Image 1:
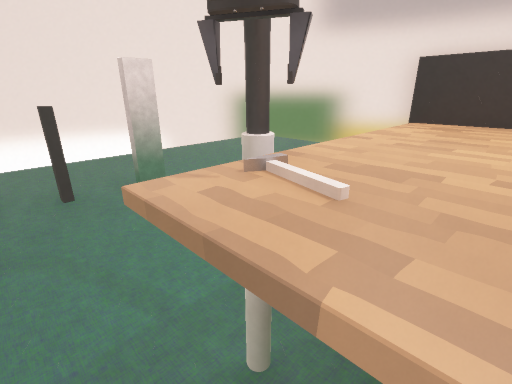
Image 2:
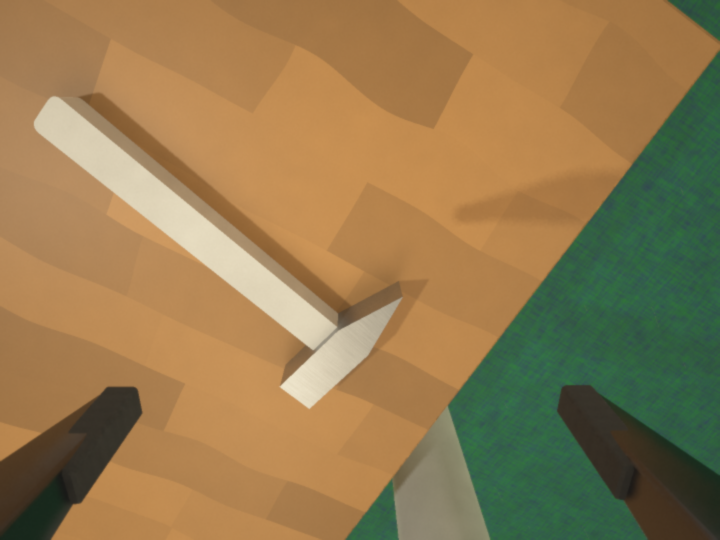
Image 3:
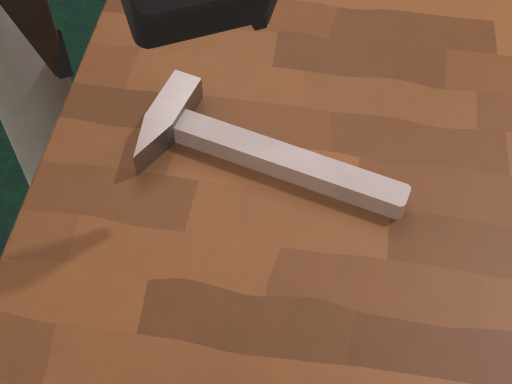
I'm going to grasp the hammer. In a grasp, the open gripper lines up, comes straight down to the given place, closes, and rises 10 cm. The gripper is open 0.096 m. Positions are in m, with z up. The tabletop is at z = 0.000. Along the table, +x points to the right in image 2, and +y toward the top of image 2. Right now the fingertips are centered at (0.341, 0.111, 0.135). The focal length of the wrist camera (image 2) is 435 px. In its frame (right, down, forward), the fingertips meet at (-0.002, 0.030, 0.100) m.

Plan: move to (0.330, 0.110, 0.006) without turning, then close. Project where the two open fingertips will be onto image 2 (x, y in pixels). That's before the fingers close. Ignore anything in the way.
(235, 241) and (425, 241)

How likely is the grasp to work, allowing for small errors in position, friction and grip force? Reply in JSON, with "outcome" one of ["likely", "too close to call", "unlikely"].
{"outcome": "unlikely"}

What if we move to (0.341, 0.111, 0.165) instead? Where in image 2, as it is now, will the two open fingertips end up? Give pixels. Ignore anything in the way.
(58, 515) and (637, 510)

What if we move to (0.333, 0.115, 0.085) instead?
(182, 295) and (469, 296)

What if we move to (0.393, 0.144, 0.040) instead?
(361, 185) and (594, 186)
